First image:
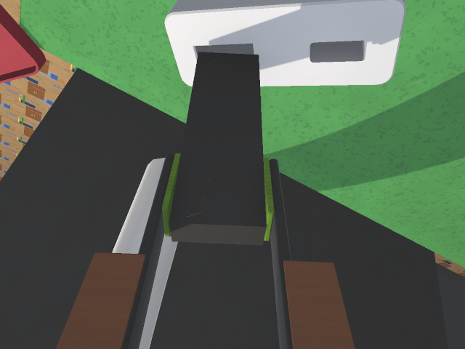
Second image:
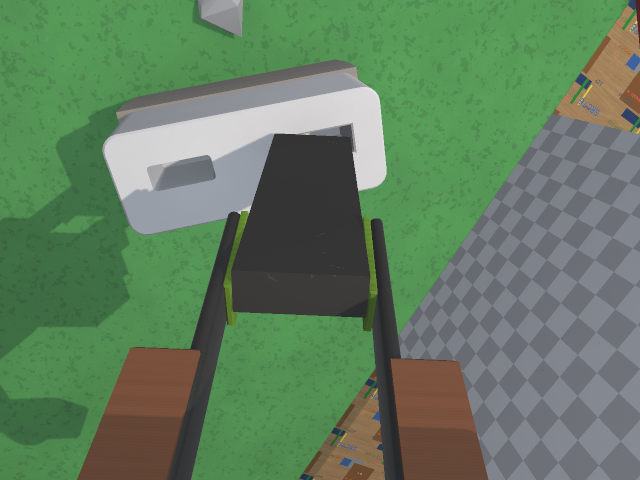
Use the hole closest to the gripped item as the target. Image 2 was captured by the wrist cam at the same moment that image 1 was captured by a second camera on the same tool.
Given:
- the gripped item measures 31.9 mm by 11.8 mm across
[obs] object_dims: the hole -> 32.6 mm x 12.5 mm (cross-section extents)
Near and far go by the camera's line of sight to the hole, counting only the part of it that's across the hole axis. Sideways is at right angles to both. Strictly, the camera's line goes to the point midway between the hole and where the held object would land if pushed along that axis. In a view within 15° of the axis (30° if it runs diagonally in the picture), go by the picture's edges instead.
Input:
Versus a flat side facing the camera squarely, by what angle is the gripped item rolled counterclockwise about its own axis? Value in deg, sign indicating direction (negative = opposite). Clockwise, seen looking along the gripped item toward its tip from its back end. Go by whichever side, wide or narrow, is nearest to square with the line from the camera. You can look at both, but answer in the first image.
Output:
1.5
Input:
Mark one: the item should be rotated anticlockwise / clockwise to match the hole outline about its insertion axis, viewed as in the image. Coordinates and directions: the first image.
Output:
anticlockwise
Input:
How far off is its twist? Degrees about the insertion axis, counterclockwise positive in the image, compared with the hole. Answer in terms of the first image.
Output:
-11.4
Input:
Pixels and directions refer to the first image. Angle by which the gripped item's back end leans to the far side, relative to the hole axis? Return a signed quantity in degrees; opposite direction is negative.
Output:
-5.5
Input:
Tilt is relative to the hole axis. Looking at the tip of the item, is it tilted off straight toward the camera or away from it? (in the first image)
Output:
Away
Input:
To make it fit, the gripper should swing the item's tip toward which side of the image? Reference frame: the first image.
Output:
Right
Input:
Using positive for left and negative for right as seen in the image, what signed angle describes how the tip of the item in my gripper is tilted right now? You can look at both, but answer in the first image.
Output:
8.7°
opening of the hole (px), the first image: (224, 55)
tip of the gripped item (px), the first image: (228, 63)
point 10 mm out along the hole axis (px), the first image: (220, 66)
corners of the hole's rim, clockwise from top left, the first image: (194, 46), (252, 44), (255, 65), (199, 66)
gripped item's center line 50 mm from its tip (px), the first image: (224, 123)
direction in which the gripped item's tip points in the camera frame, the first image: [0.03, -0.74, 0.67]
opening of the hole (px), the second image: (317, 145)
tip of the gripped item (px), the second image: (311, 148)
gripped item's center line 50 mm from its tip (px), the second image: (308, 195)
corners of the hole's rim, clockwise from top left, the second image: (277, 139), (351, 124), (354, 152), (283, 166)
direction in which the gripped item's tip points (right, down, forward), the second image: [0.01, -0.48, 0.88]
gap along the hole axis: 6 mm
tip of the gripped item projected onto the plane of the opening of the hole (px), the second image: (310, 145)
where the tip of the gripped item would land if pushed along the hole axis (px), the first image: (230, 57)
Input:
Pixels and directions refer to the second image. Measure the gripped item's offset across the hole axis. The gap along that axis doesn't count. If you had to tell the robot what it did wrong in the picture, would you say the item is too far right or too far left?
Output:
I'd say it's too far left.
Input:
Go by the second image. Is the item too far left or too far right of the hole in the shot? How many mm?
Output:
Left, 2 mm
